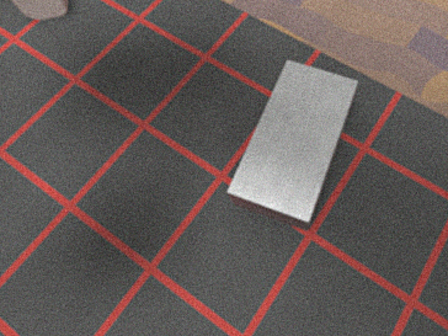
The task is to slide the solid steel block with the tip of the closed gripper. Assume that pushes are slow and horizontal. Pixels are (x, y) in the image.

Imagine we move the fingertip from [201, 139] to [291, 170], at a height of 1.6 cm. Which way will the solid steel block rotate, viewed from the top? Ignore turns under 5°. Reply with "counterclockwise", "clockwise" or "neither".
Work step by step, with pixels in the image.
In the image, it goes mostly right.
The center of mass is at [297, 141].
The push's line passes below the center of mass.
Pushing right, below the center of mass, turns it counterclockwise.
Answer: counterclockwise
